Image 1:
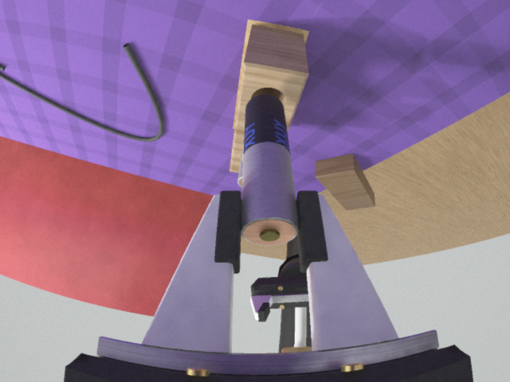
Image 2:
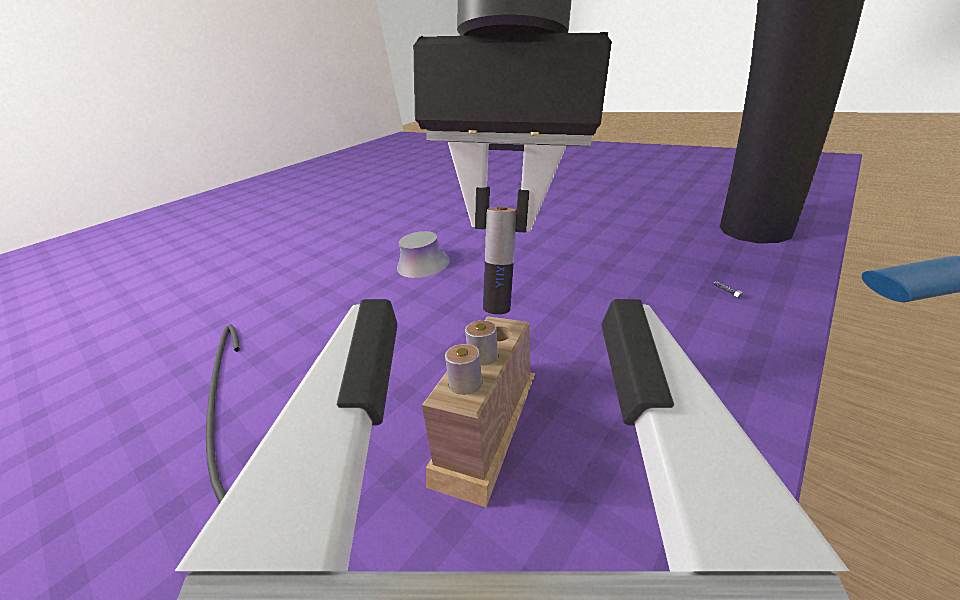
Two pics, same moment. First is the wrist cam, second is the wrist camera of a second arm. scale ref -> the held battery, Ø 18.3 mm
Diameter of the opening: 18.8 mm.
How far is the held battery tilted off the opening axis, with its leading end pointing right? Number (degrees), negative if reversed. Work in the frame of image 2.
-6
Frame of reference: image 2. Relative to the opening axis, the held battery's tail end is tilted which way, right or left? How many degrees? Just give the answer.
Right, 6 deg
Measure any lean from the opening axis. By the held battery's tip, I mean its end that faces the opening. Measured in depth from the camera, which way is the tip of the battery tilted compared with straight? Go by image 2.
Toward the camera
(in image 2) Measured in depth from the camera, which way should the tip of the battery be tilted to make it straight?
Away from the camera
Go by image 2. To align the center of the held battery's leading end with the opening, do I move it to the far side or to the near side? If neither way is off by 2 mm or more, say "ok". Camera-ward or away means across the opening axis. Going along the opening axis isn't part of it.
Near side
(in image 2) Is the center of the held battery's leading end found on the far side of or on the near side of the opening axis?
Far side
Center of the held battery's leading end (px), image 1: (264, 110)
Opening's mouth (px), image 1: (268, 101)
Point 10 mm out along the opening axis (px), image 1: (267, 113)
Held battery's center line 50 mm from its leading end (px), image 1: (268, 195)
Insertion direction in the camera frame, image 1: [0.08, -0.86, 0.50]
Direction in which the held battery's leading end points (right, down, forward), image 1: [0.00, -0.79, 0.61]
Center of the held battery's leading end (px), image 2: (496, 309)
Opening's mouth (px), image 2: (497, 333)
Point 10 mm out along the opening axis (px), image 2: (496, 320)
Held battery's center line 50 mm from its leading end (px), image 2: (500, 234)
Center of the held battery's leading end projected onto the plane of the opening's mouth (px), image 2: (497, 328)
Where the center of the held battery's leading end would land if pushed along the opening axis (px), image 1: (266, 91)
